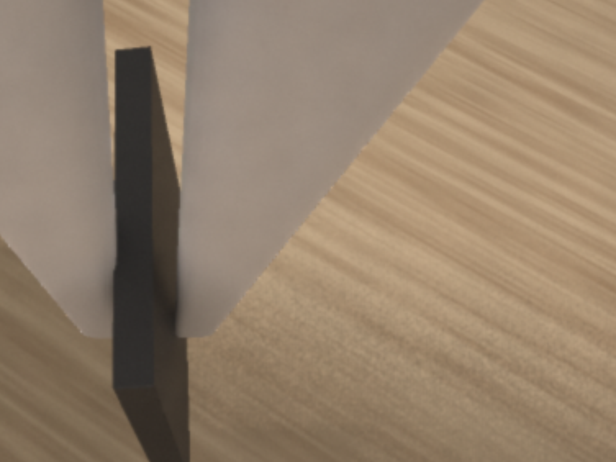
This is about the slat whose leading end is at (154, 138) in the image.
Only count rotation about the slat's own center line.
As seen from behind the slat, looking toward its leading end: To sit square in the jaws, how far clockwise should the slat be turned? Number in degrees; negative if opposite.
8
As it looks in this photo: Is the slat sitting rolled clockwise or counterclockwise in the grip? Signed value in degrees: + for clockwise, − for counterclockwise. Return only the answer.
-8
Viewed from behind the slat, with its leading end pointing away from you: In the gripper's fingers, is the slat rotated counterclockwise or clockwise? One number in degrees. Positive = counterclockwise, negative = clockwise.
8
